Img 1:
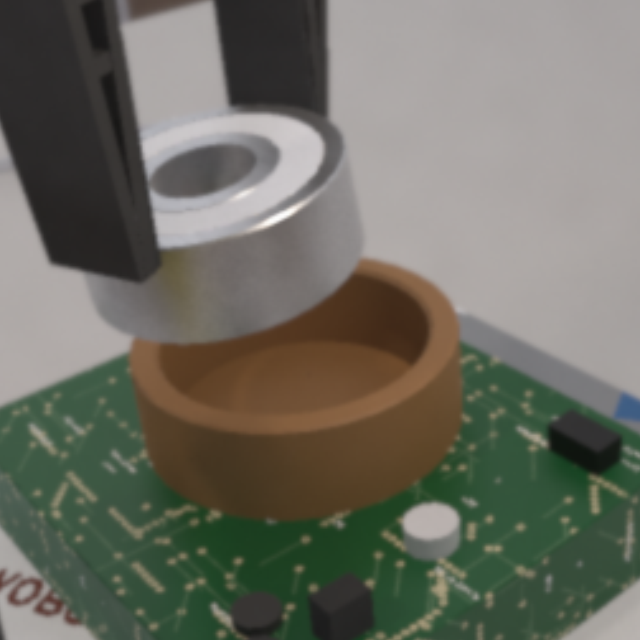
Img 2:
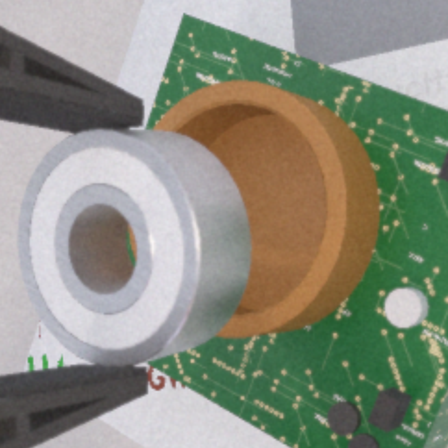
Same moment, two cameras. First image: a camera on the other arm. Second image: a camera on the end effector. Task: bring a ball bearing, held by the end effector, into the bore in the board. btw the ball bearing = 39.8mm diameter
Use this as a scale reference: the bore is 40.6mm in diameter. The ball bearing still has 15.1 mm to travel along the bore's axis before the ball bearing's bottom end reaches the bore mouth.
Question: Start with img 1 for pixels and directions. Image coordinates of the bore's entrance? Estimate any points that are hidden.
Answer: (292, 333)
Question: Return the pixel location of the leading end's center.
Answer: (226, 259)
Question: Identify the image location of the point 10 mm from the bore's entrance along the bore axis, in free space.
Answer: (285, 274)
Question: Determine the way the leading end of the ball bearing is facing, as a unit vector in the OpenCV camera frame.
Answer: [0.25, 0.90, 0.37]
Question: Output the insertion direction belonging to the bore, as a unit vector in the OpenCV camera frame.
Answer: [0.15, 0.93, 0.33]
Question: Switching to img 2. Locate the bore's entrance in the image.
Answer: (229, 209)
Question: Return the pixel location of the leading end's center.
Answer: (158, 242)
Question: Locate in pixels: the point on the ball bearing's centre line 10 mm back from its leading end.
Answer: (120, 247)
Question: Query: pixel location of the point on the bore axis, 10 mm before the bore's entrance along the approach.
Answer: (199, 206)
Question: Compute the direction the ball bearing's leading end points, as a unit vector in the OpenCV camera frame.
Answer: [0.48, -0.10, 0.87]
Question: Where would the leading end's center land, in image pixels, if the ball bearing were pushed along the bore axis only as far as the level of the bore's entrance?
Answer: (206, 244)
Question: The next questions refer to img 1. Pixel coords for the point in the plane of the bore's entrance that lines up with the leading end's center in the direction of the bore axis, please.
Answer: (239, 348)
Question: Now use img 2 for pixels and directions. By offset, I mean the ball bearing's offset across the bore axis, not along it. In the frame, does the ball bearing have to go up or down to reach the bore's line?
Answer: It has to go up in the frame.
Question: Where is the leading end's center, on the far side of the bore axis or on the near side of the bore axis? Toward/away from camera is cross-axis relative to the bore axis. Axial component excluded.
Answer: far side
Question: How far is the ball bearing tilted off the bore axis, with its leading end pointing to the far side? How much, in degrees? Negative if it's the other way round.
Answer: -2.5
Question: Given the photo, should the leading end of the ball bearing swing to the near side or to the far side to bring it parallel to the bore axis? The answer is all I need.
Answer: far side
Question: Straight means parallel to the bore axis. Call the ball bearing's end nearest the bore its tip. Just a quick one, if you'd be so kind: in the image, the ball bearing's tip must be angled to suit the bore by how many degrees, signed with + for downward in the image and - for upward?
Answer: +5.8°
